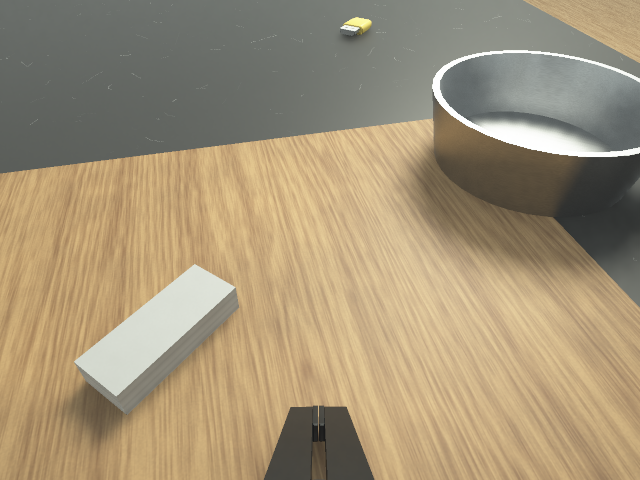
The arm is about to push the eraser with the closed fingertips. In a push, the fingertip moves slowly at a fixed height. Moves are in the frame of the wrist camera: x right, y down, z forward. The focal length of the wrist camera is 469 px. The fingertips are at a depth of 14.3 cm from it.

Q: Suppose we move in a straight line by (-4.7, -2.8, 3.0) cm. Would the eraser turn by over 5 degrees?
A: Yes

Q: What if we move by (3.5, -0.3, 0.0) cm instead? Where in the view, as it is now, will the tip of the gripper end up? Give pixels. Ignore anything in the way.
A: (432, 404)
